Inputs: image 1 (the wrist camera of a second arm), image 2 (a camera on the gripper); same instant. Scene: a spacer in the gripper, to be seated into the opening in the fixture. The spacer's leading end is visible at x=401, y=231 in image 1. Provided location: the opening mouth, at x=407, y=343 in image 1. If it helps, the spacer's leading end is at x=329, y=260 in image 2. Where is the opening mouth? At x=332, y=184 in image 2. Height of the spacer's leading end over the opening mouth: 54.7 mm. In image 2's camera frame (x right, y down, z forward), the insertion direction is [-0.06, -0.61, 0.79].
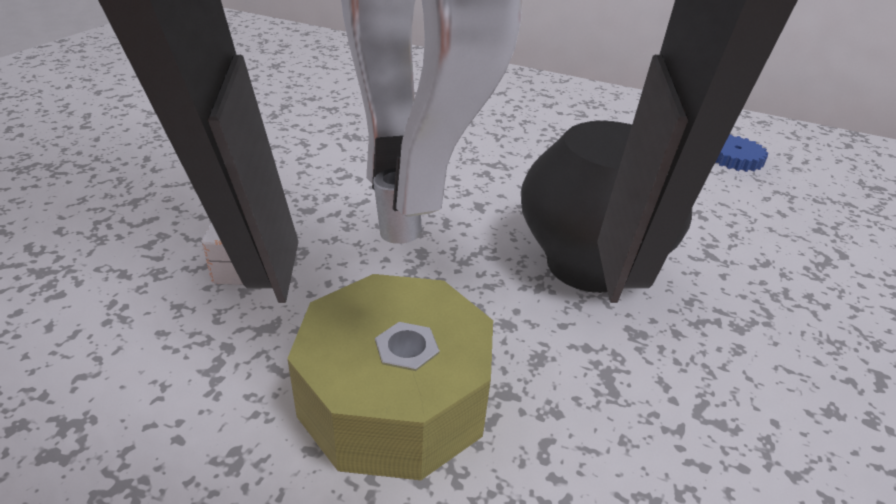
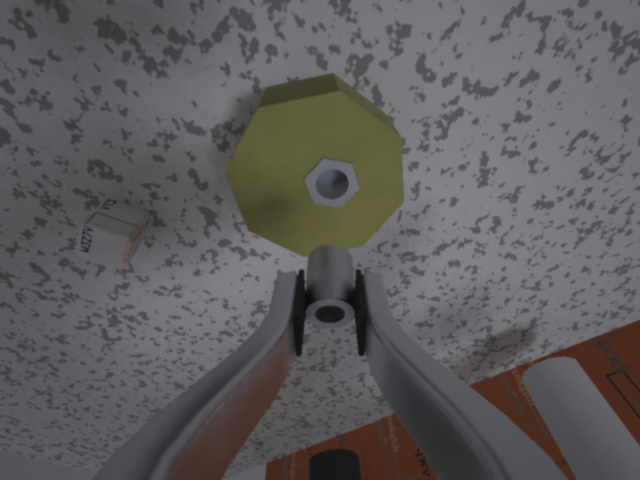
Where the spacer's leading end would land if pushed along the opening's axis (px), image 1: x=400, y=337

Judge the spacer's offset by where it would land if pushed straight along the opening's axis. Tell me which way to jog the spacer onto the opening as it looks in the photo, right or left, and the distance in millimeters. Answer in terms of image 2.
Right, 4.6 millimeters

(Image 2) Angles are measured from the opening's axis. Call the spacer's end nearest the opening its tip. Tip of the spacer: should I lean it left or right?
Left.
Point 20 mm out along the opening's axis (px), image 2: x=335, y=206

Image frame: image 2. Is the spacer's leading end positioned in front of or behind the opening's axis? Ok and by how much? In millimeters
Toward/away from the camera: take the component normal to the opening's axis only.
0.3 mm behind

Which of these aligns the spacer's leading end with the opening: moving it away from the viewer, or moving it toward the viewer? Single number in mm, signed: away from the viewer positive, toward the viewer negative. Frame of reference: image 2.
-0.3
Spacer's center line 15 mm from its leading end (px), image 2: x=329, y=294
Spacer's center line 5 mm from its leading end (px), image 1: x=399, y=220
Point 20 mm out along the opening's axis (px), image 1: x=407, y=308
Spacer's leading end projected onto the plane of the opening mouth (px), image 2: x=322, y=186

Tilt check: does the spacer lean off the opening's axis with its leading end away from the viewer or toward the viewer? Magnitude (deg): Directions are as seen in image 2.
4° toward

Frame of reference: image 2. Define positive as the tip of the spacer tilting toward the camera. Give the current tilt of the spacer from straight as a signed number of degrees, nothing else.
4

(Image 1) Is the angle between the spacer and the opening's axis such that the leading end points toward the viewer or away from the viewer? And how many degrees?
1° toward
